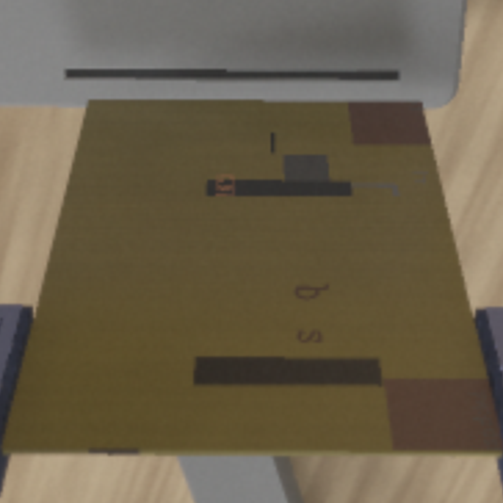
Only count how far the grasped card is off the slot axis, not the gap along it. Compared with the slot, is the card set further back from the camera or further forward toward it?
Further back
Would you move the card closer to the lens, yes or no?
Yes
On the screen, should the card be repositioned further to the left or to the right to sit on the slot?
It should be repositioned further to the left.
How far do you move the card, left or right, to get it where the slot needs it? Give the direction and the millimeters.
3.8 mm left
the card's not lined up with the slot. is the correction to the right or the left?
to the left
